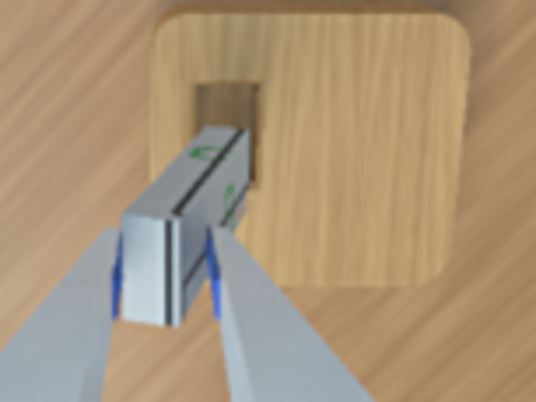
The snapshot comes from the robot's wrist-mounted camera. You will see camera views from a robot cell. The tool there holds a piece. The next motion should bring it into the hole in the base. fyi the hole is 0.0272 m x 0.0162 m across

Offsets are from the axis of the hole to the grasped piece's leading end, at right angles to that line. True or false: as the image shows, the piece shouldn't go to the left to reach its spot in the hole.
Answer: True
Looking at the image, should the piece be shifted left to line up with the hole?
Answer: No
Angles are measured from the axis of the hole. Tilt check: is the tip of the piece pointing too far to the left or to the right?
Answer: right
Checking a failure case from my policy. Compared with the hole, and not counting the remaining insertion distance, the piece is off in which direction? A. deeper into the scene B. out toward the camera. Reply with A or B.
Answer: A
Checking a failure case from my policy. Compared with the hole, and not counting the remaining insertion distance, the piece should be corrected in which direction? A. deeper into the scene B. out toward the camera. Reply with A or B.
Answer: B
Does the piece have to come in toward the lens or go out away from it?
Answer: in
